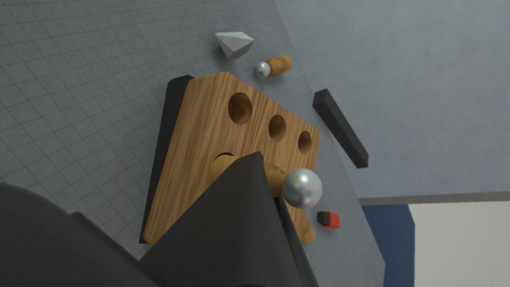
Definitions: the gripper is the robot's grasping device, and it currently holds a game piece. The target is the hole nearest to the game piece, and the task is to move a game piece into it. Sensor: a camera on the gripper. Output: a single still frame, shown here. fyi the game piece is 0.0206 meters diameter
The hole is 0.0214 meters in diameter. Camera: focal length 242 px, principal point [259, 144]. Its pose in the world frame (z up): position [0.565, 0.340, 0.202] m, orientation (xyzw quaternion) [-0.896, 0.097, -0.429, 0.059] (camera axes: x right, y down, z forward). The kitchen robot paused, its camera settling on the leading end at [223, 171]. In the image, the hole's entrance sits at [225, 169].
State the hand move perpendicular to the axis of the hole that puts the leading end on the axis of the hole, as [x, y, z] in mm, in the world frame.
[1.8, 0.9, 0.4]
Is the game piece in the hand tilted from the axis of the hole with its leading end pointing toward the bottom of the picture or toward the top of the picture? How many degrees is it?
0°
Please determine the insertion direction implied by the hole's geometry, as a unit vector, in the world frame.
[0.10, 0.23, -0.97]
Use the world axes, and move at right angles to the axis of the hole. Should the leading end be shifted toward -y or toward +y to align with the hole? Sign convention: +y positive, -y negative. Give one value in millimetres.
1
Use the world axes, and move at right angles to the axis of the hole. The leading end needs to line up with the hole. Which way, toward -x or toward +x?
+x
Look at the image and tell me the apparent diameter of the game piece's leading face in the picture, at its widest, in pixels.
32 px
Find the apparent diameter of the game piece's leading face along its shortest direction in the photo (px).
24 px
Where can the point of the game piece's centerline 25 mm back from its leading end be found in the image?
[251, 177]
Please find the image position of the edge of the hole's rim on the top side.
[229, 152]
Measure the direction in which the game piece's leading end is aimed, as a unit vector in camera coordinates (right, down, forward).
[-0.72, -0.06, 0.69]
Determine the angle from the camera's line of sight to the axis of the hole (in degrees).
39°
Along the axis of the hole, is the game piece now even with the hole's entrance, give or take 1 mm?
Yes
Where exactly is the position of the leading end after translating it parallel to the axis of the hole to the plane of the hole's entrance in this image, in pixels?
[223, 171]
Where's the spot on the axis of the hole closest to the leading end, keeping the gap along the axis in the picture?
[225, 169]
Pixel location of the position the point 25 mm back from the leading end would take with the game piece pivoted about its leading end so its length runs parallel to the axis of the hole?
[251, 177]
